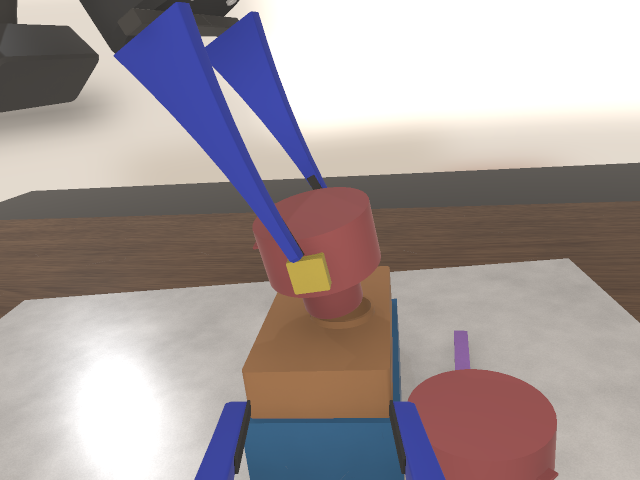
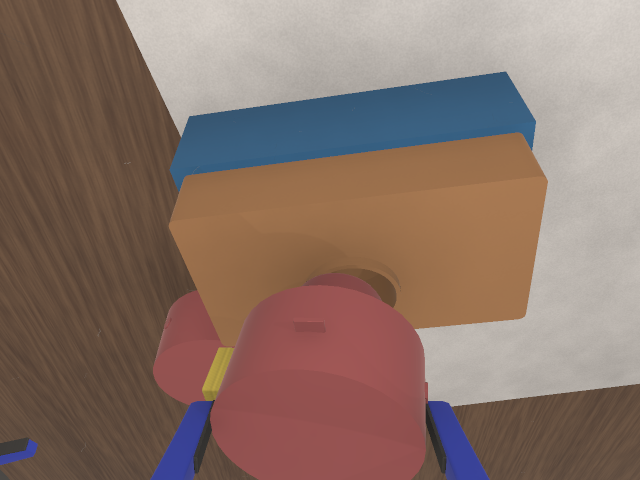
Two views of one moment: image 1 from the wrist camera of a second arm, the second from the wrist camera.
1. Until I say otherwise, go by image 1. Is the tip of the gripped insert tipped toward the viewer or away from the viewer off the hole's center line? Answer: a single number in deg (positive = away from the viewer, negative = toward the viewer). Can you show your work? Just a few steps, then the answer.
Tip at (334,302)
30 mm back along its center line: (320,249)
If it were straight, that would be at (328,244)
The difference has a component of 2.5 px toward the viewer
At about 0.72 px/mm, that's 2.5 / 0.72 = 3.5 mm
Its tail end leans asin(3.5 / 30) = 7° that way, so its tip points away from the viewer
Final answer: +7
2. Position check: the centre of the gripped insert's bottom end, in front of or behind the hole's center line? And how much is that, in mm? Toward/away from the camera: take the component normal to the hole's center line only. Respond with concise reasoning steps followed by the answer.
Image 1: tip at (334,302), hole at (341,306)
Image 2: tip at (339,305), hole at (352,299)
Let g be the gap along the axis, d the offset away from image 1's camera, and s the offset to the right in image 1
s ≈ -3.3 mm
In image 1 it looks 2.5 mm out along the axis: 0.9 g + 0.44 d = 2.5
In image 2 it looks -4.4 mm across the axis (right is positive): 0.98 d + 0.2 s = -4.4
Solving: g = 4.6 mm, d = -3.8 mm
Final answer: 3.8 mm in front
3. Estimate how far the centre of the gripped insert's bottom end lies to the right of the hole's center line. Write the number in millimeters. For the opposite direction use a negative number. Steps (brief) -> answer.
Tip at (334,302), hole at (341,306)
Gap along the axis ≈ 4.7 mm
Pushed straight in, it lands at (335,310)
Its miss has a component of 6.7 px to the left
Scale that way ≈ 2.02 px/mm
Offset = 6.7 / 2.02 = 3.3 mm
Final answer: -3.3
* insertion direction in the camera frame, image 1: [0.10, 0.94, 0.32]
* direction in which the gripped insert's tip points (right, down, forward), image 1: [0.23, 0.87, 0.43]
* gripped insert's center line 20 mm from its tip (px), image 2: (331,352)
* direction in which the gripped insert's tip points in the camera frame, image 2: [0.15, -0.59, 0.80]
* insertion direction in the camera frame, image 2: [0.00, -0.67, 0.74]
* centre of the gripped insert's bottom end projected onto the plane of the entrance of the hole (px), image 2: (338,295)
